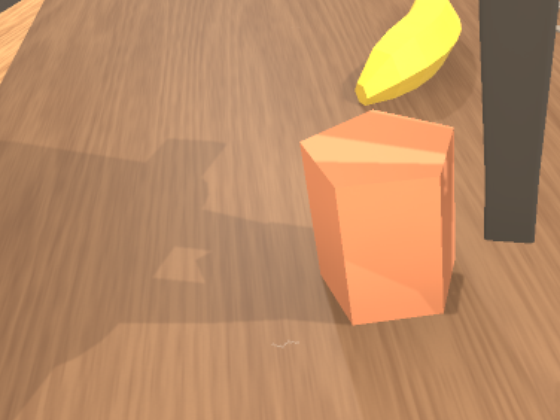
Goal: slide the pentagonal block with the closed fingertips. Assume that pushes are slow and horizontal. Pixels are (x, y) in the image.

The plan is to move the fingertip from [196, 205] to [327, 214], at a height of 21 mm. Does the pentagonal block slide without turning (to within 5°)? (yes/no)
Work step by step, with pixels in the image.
In the image, it goes mostly right.
The center of mass is at [386, 217].
The push's line passes through the center of mass.
Pushing right, through the center of mass, slides it with almost no turn.
Answer: yes
